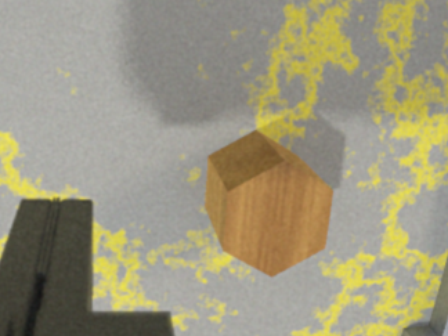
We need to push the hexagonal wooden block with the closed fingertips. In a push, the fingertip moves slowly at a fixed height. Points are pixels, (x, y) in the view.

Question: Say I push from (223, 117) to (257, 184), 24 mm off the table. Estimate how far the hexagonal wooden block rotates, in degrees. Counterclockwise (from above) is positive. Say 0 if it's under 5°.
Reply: 0
